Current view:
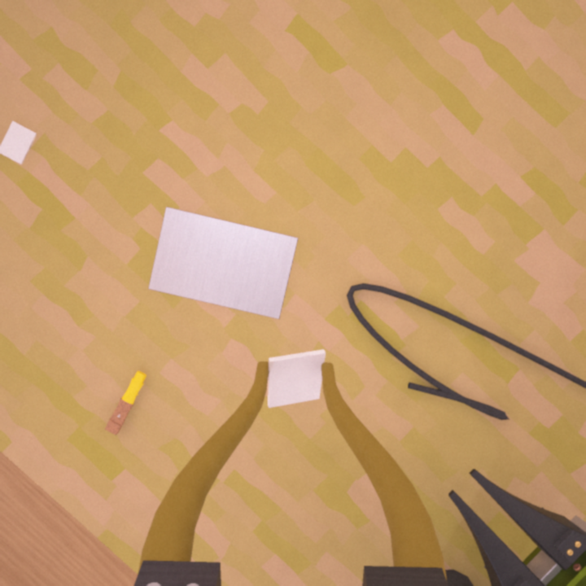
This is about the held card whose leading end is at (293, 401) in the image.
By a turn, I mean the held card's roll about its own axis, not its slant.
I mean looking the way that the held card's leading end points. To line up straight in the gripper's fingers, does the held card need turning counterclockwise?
no
